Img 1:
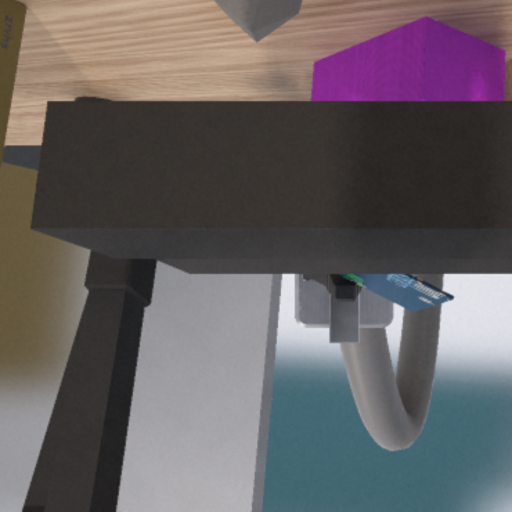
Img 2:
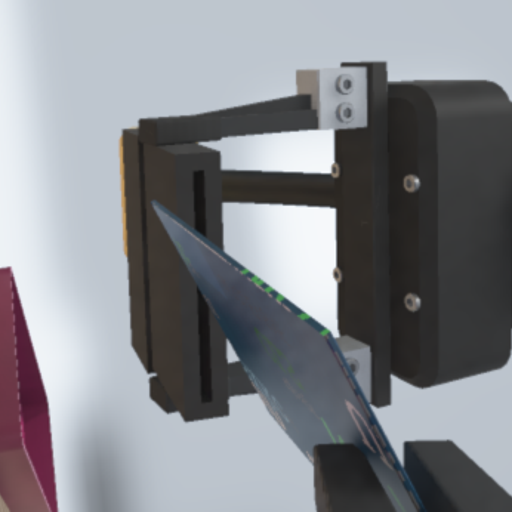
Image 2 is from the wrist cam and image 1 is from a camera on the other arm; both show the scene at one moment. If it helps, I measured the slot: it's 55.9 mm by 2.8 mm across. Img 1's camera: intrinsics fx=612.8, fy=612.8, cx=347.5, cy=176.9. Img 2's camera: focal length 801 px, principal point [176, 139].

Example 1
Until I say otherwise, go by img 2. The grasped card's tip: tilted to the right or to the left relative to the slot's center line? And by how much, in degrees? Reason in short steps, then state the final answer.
Tip at [213, 309]
50 mm back along its center line: [305, 404]
If it were straight, that would be at [309, 406]
The difference has a component of 3.2 px to the left
At about 6.22 px/mm, that's 3.2 / 6.22 = 0.5 mm
Its tail end leans asin(0.5 / 50) = 1° that way, so its tip points to the right
So: right, 1 degree
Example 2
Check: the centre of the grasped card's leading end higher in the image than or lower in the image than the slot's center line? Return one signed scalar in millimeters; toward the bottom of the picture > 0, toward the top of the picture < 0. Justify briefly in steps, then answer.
Tip at [213, 309], slot at [202, 288]
Gap along the axis ≈ 19.2 mm
Pushed straight in, it lands at [189, 285]
Its miss has a component of 3.7 px toward the top of the picture
Scale that way ≈ 4.18 px/mm
Offset = 3.7 / 4.18 = 0.9 mm
So: -0.9
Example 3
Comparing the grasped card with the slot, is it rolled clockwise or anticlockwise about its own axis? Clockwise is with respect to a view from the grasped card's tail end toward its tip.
anticlockwise
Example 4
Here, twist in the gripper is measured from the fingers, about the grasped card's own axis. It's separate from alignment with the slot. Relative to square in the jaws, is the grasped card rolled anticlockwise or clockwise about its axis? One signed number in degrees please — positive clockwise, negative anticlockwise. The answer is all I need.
-27
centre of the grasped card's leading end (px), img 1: [347, 244]
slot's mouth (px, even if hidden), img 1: [352, 246]
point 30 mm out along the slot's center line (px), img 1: [351, 264]
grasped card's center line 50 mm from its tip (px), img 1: [347, 267]
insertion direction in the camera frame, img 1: [0.00, -0.26, -0.97]
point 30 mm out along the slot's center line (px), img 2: [244, 328]
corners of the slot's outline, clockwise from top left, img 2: [192, 170], [204, 170], [212, 401], [201, 403]
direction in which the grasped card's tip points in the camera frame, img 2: [-0.23, -0.08, 0.97]
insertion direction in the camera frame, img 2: [-0.24, -0.09, 0.97]
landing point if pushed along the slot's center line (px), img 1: [347, 230]
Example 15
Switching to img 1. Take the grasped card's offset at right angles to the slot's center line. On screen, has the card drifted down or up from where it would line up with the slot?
Up
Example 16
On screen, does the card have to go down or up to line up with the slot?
Down
